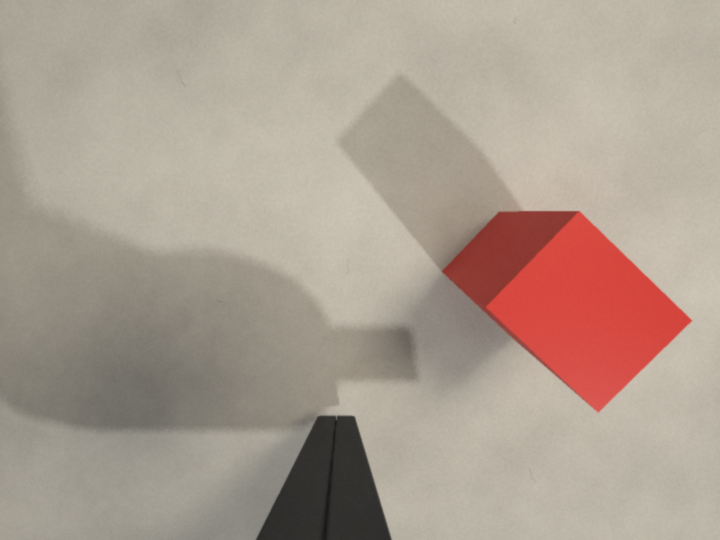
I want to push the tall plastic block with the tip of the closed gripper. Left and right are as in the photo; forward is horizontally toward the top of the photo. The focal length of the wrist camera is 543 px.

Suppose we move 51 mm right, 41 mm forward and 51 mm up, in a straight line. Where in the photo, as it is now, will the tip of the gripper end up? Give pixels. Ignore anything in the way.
(556, 333)

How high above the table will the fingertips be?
62 mm

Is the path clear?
No
